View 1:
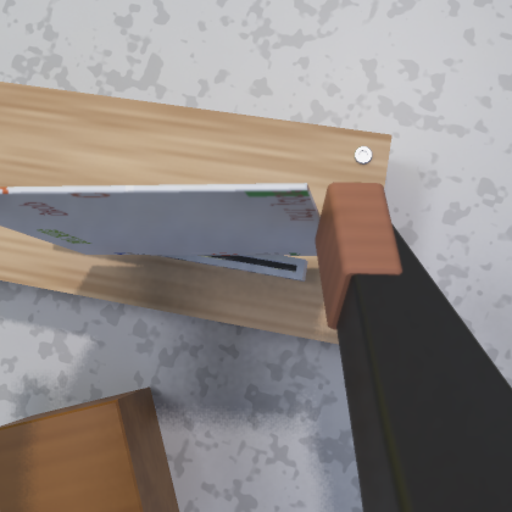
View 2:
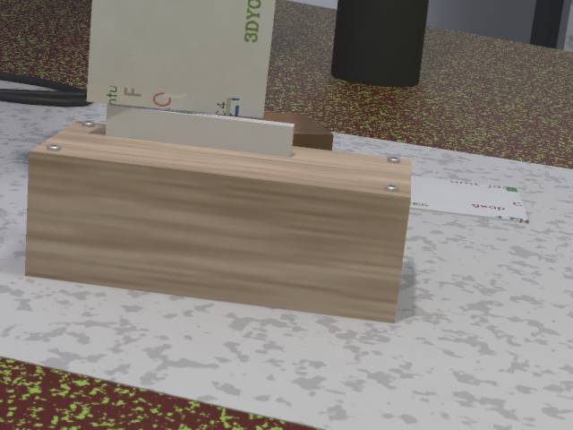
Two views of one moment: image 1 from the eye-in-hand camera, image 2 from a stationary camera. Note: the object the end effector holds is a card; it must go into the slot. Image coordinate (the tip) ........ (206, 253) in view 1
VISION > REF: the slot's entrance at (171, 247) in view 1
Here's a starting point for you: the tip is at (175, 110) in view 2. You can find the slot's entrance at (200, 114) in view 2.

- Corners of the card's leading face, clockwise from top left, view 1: (92, 250), (327, 251), (327, 255), (92, 254)
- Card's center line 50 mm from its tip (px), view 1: (156, 223)
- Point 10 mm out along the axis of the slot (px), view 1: (162, 244)
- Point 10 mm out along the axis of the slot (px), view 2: (203, 82)
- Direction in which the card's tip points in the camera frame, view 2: [-0.11, 0.94, 0.32]
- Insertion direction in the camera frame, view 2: [-0.10, 0.96, 0.28]
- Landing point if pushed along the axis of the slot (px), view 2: (175, 111)
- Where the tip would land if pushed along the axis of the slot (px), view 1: (207, 253)
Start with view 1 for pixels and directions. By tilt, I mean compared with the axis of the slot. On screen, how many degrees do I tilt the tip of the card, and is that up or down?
3°, up
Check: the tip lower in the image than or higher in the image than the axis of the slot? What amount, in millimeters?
Lower, 1.5 mm
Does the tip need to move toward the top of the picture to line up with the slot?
Yes
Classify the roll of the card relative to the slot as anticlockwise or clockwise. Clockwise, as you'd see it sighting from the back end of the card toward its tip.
Anticlockwise
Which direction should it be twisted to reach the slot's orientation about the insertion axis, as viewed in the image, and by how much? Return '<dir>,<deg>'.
clockwise,9
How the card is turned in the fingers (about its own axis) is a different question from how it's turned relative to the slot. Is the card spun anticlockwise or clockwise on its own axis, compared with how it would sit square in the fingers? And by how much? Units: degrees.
0 deg
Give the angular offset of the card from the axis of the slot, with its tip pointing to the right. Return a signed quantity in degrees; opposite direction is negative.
1
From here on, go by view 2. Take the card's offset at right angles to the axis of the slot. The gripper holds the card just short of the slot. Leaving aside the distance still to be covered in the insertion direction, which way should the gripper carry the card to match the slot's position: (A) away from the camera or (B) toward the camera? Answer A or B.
B
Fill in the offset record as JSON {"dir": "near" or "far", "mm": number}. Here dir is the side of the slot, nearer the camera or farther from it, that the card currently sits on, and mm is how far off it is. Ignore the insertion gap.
{"dir": "far", "mm": 1.5}
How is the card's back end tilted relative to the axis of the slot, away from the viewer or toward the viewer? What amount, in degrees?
Toward, 3 deg
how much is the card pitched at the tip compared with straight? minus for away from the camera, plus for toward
-3°
